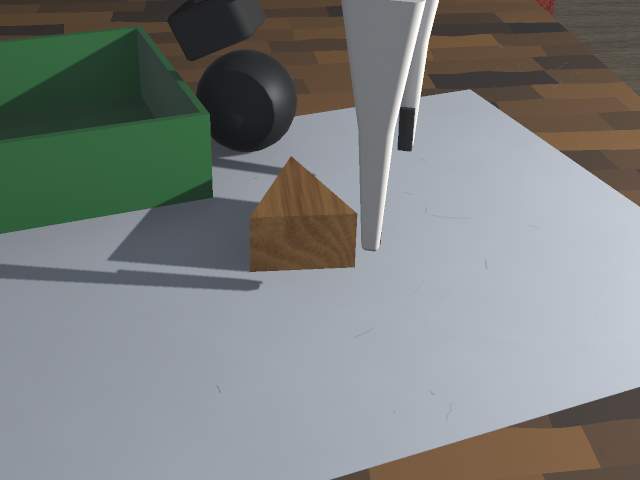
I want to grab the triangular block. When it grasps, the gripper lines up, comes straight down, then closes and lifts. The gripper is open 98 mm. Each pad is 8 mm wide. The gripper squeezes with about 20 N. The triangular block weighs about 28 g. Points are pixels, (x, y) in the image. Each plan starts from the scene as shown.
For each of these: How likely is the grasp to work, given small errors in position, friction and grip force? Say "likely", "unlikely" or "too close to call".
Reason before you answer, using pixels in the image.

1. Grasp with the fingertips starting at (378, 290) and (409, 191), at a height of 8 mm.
Way in: clear.
Between the pads: nothing. They close 12 mm to the side of it.
Answer: unlikely

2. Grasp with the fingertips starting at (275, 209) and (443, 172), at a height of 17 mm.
Way in: a finger hits the triangular block at (274, 190).
Answer: unlikely

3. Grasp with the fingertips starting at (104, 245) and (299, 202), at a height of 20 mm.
Way in: a finger hits the triangular block at (299, 182).
Answer: unlikely
